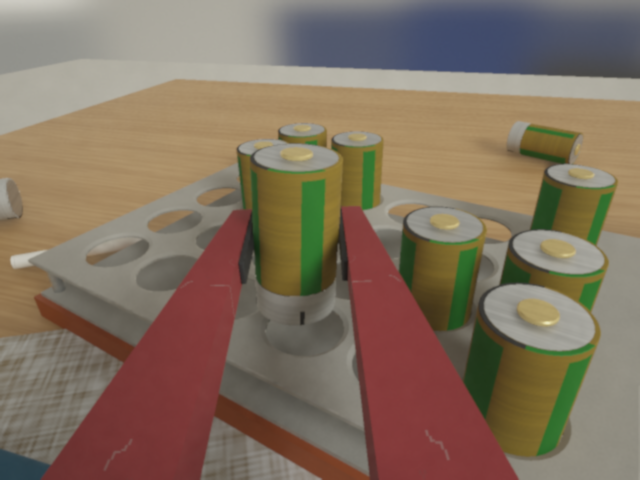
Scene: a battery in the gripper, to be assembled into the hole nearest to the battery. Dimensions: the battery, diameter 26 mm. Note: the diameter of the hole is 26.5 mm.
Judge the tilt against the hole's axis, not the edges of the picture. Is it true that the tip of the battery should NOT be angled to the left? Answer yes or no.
yes

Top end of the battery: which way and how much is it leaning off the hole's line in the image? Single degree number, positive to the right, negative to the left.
3°

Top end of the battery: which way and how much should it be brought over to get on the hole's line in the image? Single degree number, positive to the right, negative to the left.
-3°

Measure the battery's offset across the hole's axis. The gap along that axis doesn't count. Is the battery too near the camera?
No

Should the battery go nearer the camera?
Yes

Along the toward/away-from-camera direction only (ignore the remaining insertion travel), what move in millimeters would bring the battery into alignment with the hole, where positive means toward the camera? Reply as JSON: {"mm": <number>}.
{"mm": 3.4}

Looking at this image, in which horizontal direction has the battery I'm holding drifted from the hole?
To the left.
